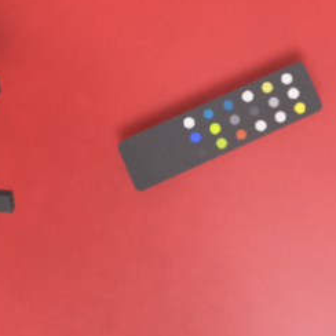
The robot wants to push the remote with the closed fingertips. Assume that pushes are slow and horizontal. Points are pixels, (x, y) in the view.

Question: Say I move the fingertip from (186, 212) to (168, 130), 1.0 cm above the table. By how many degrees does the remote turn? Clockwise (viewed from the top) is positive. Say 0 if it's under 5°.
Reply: 25
